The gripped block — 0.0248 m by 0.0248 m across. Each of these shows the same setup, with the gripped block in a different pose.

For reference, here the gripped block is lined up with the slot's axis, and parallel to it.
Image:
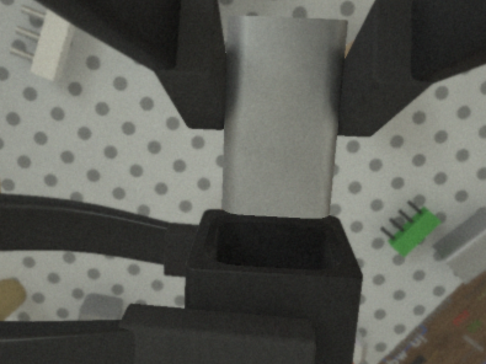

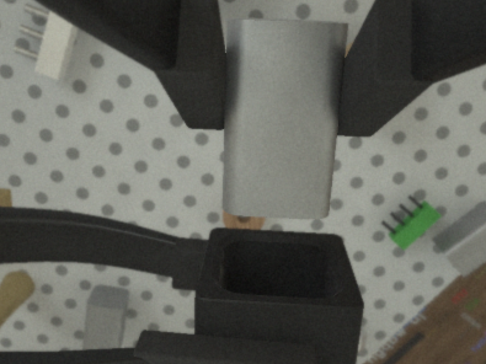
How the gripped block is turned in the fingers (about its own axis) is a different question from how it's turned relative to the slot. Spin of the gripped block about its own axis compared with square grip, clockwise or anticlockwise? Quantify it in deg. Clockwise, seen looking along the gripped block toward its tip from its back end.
0°
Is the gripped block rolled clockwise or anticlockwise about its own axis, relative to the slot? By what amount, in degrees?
0°
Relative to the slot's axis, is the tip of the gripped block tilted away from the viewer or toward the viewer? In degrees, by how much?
0°

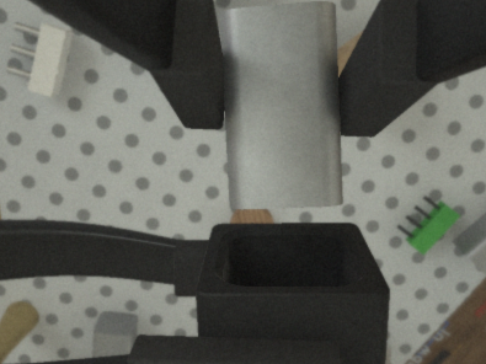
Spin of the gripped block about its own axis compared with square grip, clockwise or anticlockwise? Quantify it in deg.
clockwise, 5°
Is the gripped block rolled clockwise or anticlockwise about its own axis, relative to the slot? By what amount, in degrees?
clockwise, 4°
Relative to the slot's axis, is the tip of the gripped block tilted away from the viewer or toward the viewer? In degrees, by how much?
toward, 12°

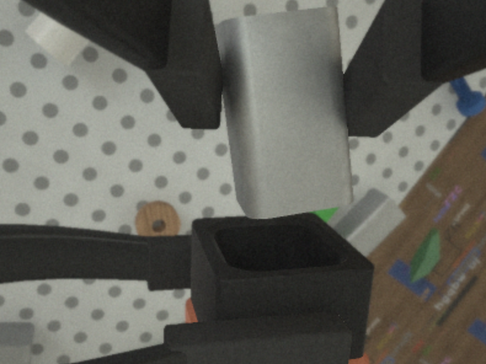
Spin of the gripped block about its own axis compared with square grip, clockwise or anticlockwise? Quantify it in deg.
anticlockwise, 11°
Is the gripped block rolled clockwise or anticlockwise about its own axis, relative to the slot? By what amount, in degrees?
clockwise, 6°
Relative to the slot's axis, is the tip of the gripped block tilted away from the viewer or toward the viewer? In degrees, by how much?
toward, 3°

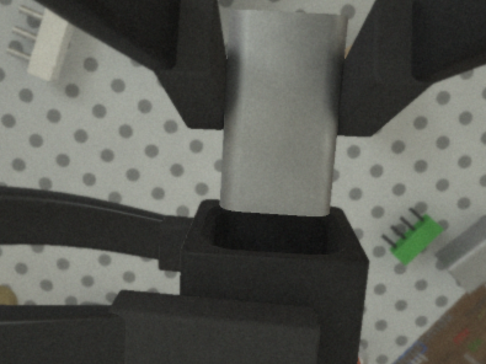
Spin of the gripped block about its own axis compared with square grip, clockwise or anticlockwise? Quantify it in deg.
0°
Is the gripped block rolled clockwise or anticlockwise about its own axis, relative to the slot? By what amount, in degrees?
0°
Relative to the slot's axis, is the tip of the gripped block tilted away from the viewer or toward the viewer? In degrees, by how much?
toward, 2°

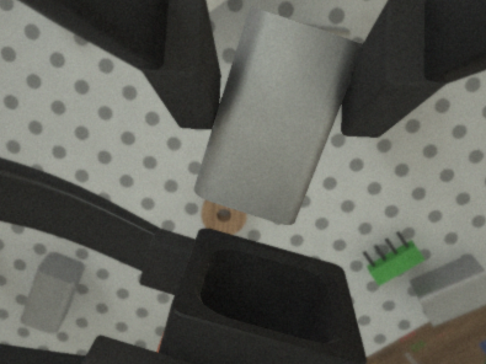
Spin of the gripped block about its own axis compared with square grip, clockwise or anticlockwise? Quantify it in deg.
clockwise, 1°
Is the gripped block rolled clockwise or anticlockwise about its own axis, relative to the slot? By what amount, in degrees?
0°
